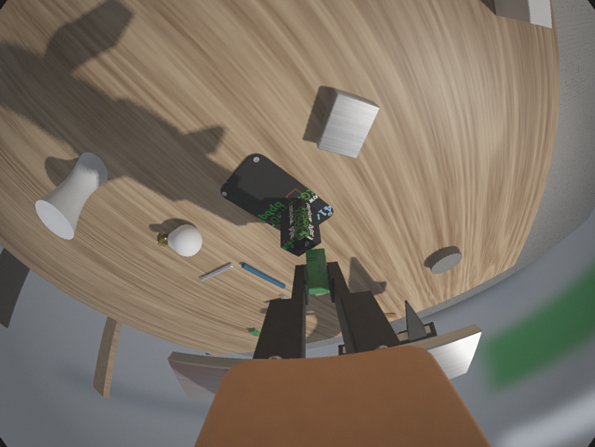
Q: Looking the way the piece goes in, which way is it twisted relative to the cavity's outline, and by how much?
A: Clockwise, 39.6°

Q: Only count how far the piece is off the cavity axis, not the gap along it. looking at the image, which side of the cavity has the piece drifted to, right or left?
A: right

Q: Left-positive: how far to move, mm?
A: 10.9 mm

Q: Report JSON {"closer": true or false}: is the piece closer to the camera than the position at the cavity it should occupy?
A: {"closer": false}

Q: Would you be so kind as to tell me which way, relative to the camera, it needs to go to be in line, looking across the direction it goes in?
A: Toward the camera
